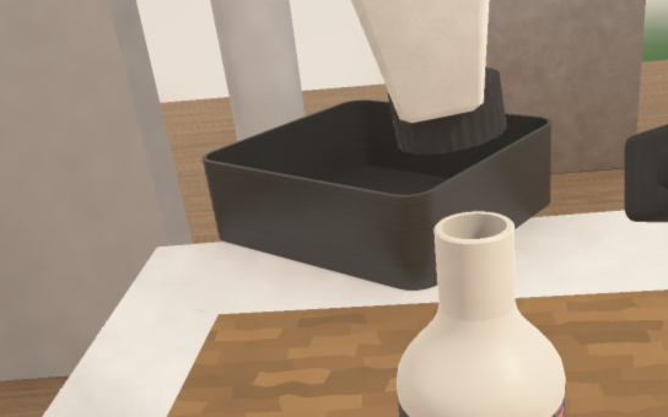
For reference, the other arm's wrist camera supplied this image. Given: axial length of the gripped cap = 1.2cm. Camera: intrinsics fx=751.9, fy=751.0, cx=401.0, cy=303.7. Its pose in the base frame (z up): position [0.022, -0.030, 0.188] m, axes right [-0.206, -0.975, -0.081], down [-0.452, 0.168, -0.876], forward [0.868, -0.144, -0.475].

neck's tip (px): (474, 226)
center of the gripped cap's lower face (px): (451, 135)
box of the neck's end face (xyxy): [434, 211, 514, 242]
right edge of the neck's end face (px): (514, 223)
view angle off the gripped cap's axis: 74°
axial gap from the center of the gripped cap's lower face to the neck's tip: 17.5 mm
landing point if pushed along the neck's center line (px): (455, 206)
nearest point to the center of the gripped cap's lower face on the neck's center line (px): (471, 151)
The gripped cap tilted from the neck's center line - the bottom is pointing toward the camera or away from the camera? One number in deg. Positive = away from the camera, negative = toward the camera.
0
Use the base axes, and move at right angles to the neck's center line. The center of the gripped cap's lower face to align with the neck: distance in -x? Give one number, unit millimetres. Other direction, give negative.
13.6
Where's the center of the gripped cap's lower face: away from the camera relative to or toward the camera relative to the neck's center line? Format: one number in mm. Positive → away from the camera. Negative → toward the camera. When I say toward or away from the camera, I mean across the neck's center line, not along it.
12.9
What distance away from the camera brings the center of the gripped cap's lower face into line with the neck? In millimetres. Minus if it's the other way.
-12.9
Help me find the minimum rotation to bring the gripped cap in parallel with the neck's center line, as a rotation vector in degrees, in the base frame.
[6, -2, 0]
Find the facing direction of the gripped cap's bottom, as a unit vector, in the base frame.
[-0.03, -0.11, -0.99]
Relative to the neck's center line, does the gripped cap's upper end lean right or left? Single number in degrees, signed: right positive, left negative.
-7
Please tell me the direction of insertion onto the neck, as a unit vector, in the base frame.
[0.00, 0.00, -1.00]
